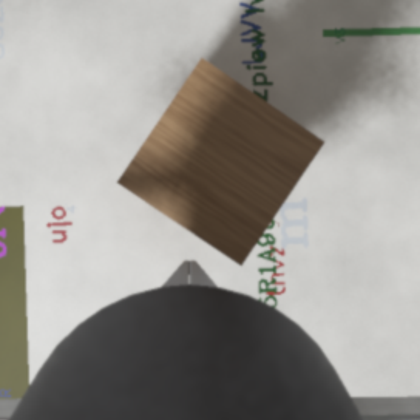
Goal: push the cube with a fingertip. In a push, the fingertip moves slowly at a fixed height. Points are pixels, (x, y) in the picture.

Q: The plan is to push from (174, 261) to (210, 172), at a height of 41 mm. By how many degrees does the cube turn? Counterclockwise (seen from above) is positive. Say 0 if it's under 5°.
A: 0

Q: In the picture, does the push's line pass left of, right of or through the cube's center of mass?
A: Through it
